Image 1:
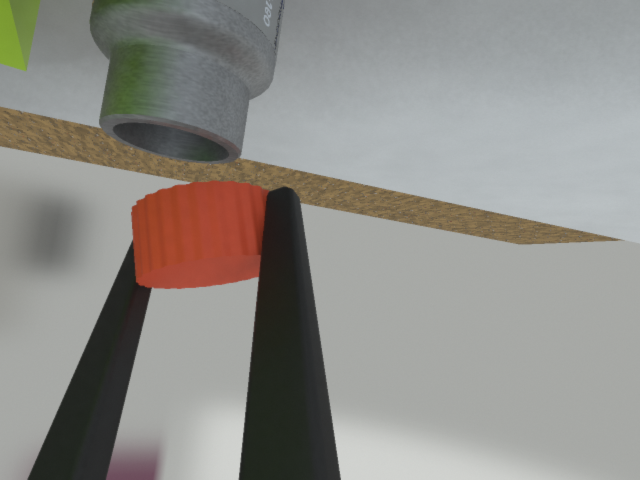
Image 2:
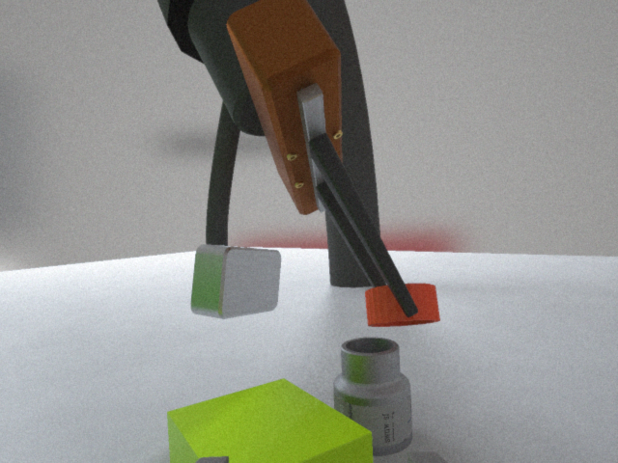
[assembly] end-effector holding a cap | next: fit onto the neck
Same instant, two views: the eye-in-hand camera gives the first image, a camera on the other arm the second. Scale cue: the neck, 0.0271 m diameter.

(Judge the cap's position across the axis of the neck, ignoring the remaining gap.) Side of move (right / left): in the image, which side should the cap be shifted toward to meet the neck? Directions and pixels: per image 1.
Left

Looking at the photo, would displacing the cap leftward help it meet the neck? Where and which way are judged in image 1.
Yes

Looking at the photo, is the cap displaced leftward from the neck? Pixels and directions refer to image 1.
No

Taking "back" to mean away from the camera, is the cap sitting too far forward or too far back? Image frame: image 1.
too far back

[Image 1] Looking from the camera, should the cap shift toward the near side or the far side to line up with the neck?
Near side

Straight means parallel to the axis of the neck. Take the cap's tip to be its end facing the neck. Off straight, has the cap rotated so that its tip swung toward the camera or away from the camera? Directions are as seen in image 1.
Away from the camera

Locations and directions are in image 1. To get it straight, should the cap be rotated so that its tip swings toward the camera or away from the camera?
Toward the camera

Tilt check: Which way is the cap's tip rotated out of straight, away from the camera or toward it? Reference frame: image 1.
The tip is rotated 14.0° away from the camera.

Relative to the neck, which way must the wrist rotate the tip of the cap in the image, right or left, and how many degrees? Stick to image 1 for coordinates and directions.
Right, 13.6 degrees

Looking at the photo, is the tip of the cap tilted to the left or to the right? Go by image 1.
To the left.

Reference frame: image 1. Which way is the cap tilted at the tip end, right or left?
Left
